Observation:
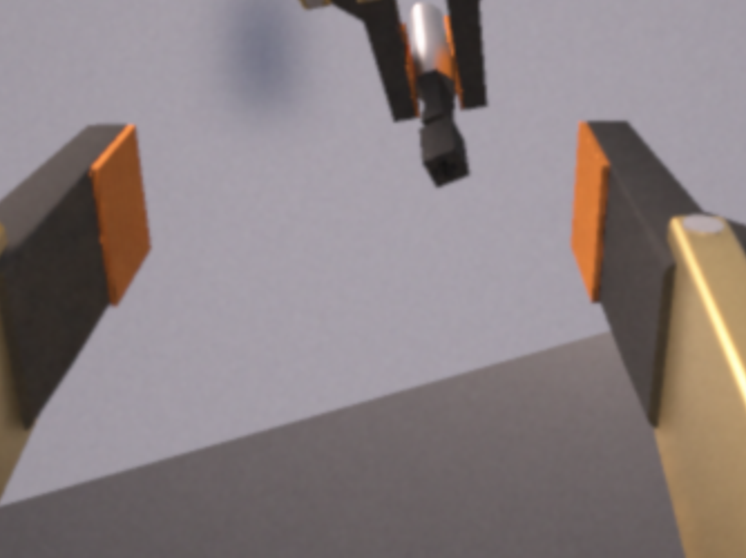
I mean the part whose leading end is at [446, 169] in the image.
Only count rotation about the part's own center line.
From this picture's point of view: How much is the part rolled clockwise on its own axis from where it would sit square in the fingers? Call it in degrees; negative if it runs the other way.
-15.5
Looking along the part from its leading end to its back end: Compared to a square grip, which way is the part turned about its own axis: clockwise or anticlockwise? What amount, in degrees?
Anticlockwise, 15.5°
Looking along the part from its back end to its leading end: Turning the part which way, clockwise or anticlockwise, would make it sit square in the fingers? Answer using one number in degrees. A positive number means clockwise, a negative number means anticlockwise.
-15.5
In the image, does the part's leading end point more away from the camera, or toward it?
Toward
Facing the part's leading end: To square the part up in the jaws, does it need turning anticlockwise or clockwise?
Clockwise
